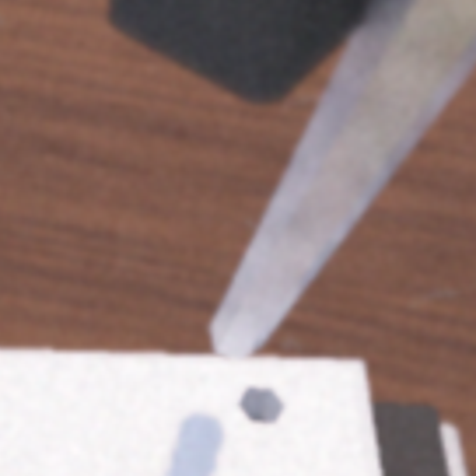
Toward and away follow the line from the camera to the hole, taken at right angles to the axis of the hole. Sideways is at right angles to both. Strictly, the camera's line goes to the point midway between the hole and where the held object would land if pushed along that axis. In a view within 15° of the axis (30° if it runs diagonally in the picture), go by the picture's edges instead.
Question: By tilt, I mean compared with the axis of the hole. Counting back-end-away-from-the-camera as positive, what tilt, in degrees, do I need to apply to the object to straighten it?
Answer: 25 degrees
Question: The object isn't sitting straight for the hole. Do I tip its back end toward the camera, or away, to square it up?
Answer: Away
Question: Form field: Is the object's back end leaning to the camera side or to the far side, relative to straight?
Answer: The back end leans 25° to the camera side.
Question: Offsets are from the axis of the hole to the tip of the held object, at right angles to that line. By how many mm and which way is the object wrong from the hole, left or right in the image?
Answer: 4.2 mm left
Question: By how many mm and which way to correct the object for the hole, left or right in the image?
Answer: 4.2 mm right
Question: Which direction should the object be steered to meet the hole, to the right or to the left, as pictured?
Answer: It should be steered to the right.
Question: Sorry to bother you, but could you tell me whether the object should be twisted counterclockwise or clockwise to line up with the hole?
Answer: Counterclockwise
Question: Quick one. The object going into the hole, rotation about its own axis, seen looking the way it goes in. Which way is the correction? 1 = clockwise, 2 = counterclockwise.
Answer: 2
